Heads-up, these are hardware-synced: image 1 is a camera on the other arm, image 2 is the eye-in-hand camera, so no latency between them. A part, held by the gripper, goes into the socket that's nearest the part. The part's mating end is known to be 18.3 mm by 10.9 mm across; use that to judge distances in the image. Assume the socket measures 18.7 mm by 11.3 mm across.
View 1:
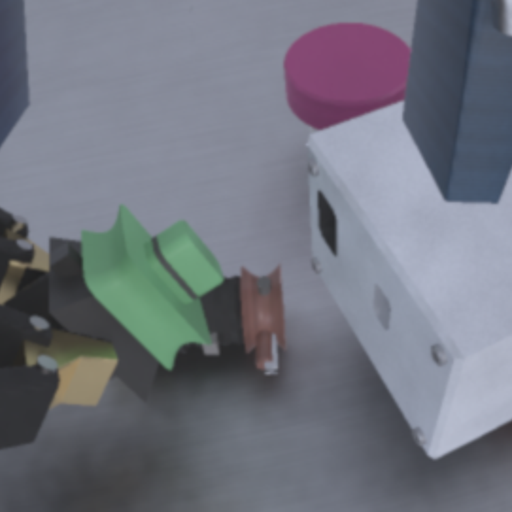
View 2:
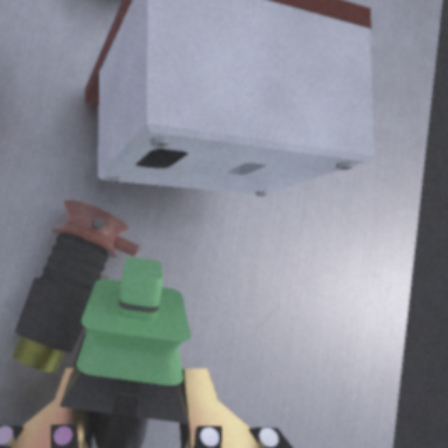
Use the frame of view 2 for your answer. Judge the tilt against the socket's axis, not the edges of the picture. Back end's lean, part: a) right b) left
b
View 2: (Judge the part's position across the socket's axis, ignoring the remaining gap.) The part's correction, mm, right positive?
4.6 mm
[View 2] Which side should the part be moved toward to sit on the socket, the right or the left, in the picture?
right
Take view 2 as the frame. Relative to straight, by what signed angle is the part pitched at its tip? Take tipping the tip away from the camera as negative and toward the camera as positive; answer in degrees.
+19.7°
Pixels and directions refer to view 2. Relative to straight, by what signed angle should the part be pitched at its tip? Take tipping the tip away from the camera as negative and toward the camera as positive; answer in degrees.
-19.7°
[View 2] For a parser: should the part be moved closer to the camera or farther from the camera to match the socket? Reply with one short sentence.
It should be moved farther from the camera.
